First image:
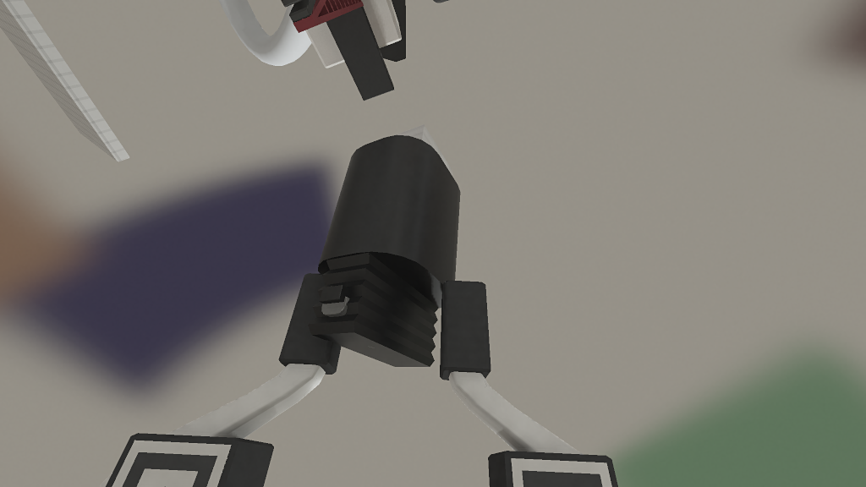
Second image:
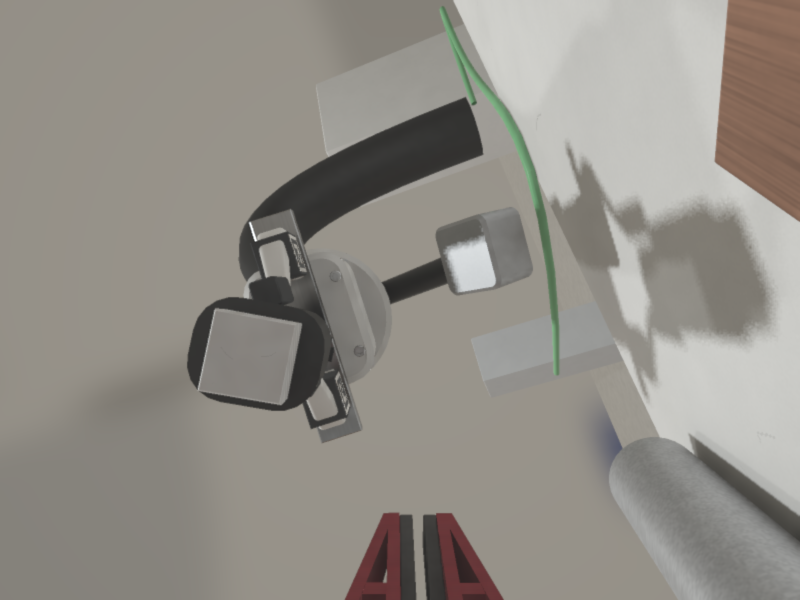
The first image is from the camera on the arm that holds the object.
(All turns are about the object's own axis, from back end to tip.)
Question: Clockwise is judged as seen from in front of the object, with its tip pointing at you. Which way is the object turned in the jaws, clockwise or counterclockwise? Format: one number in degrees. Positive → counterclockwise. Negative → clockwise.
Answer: -28.6

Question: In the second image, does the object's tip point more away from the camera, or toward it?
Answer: toward

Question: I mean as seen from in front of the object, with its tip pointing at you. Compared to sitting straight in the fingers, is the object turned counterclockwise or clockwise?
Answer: clockwise
